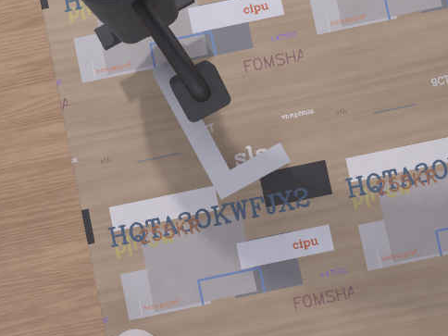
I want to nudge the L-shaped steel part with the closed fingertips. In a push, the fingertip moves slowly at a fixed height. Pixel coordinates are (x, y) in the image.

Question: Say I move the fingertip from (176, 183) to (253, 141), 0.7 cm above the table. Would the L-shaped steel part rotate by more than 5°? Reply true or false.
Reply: true
